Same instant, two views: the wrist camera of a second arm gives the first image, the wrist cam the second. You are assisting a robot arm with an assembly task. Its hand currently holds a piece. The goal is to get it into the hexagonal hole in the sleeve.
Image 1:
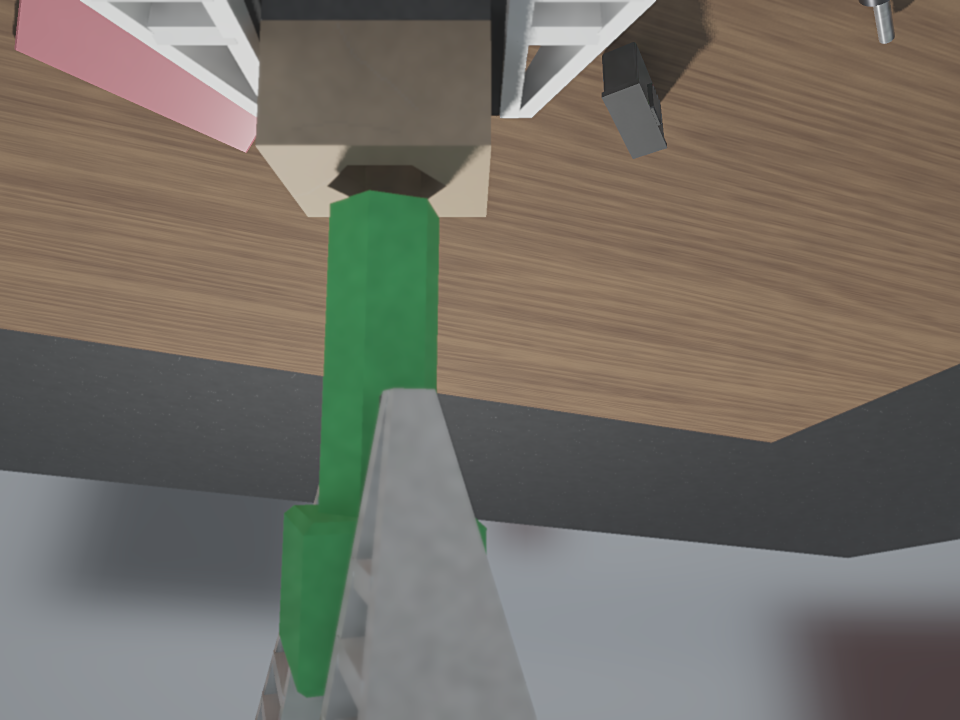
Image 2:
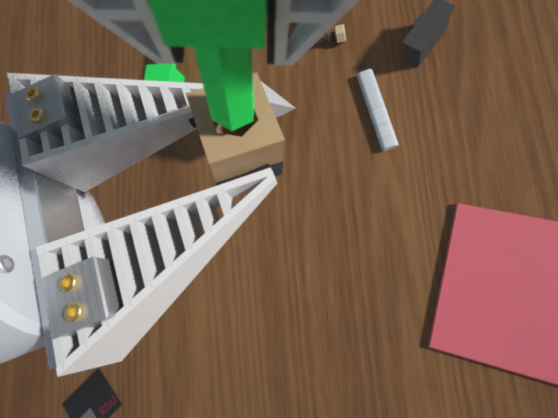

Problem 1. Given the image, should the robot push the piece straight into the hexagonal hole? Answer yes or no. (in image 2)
No. Roll the piece 21 degrees counterclockwise, as seen from its rear end. Then push it straight in.
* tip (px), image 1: [386, 210]
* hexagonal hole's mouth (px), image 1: [386, 186]
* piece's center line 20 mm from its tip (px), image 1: [381, 384]
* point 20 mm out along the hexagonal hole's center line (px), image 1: [383, 358]
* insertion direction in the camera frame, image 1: [0.00, -0.99, 0.13]
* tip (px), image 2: [233, 110]
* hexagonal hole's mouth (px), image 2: [234, 116]
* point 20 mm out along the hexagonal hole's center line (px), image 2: [226, 68]
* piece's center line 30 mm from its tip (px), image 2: [220, 26]
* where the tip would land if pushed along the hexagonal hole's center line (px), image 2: [234, 116]
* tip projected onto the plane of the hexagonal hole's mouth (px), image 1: [386, 186]
